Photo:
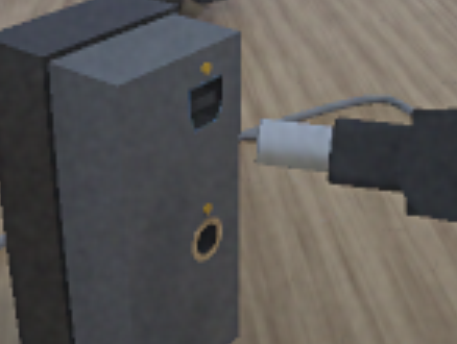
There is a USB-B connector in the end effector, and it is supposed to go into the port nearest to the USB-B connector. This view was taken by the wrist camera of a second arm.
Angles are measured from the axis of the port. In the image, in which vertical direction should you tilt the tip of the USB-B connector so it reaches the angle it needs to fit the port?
Up
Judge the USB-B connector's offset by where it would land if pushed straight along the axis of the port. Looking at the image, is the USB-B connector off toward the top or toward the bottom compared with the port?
It's off toward the bottom of the image.
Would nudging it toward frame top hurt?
No
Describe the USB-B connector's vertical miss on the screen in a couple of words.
Too far down
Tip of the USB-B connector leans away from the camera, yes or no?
No
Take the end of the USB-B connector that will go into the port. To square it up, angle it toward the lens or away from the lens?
Away from the lens
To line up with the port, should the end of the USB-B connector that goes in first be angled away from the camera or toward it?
away
